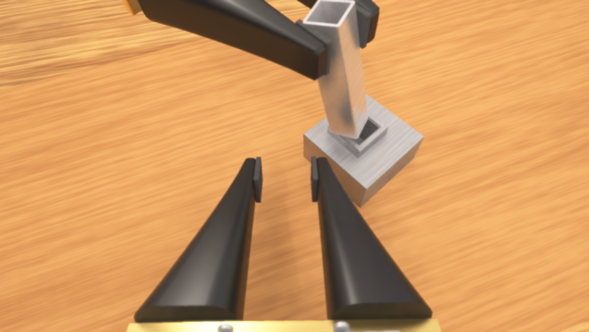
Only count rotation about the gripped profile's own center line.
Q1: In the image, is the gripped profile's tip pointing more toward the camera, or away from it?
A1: away
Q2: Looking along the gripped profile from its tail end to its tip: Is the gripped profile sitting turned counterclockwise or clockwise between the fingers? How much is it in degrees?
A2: 19.7° counterclockwise
